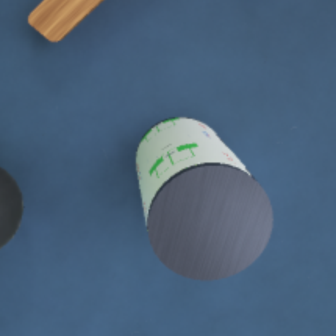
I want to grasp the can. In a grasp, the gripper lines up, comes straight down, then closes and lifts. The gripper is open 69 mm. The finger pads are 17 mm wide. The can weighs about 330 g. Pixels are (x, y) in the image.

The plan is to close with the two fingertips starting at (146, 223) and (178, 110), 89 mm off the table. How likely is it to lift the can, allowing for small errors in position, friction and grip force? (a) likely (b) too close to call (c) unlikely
c
